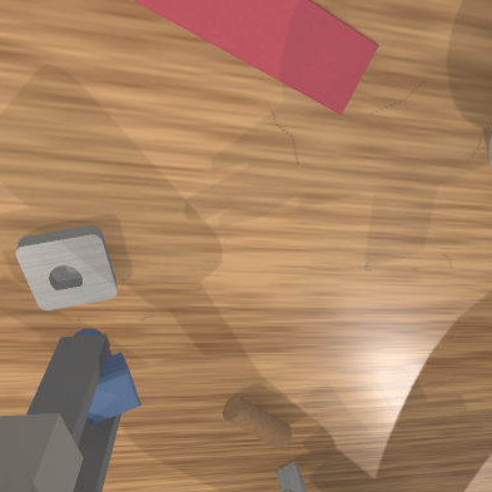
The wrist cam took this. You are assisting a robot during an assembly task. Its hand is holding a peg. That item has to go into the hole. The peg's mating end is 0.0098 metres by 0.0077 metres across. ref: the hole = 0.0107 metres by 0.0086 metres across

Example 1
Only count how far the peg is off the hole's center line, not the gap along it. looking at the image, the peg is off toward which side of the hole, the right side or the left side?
the right side
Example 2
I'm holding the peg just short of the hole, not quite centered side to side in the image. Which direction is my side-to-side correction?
Leftward.
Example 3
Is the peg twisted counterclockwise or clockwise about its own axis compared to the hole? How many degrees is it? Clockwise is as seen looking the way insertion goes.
1 degree counterclockwise
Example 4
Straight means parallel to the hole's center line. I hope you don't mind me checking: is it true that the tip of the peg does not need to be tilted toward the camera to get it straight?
No
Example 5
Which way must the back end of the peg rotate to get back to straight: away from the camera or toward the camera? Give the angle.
Away from the camera, 6°
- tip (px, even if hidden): [87, 342]
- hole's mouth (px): [66, 280]
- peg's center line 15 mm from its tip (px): [99, 372]
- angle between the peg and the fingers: 27 degrees
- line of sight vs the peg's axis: 35 degrees
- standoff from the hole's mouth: 33.0 mm
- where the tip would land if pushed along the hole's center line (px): [89, 282]
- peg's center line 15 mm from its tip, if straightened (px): [86, 376]
